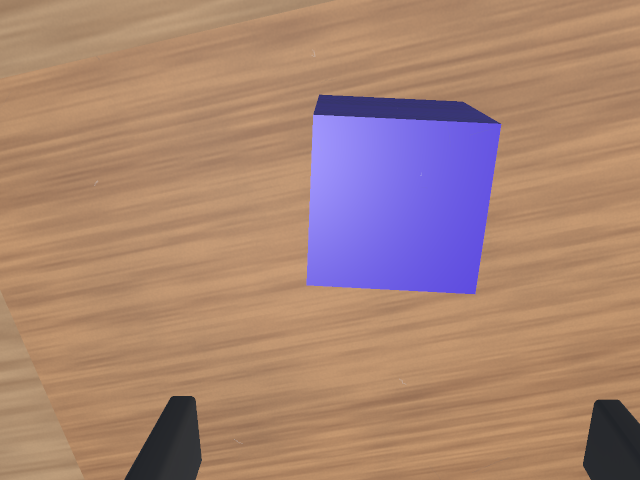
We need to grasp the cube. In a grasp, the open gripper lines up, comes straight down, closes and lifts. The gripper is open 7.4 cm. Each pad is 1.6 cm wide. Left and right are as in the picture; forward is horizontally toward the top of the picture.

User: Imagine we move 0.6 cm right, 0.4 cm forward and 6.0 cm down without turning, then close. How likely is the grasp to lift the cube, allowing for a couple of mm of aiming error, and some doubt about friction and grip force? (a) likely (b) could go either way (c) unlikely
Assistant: b

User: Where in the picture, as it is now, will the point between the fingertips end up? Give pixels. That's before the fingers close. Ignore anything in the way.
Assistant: (393, 282)

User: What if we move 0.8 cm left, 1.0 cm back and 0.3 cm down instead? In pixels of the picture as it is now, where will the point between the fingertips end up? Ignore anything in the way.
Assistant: (350, 461)

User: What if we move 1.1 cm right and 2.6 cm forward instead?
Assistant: (460, 310)

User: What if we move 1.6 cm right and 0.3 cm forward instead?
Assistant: (476, 419)

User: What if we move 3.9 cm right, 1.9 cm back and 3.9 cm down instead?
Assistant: (525, 396)

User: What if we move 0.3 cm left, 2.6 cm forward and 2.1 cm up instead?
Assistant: (391, 383)

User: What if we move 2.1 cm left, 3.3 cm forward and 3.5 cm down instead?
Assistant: (291, 210)

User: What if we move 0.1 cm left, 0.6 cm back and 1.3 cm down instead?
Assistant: (382, 413)
